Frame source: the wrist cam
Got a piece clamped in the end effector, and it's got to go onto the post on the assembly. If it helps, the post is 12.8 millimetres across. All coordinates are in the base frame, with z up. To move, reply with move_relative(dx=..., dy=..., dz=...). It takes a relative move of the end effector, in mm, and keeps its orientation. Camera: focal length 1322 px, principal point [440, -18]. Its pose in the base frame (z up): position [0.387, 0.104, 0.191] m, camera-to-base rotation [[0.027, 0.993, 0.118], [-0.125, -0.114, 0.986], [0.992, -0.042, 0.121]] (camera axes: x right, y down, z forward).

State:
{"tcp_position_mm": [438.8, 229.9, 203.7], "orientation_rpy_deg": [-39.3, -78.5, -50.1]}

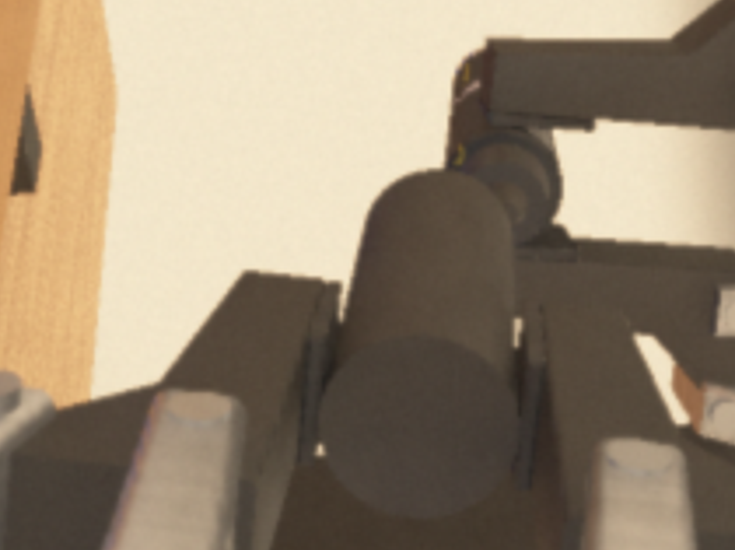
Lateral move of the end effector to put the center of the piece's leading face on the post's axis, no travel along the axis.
move_relative(dx=0.9, dy=-1.3, dz=8.1)
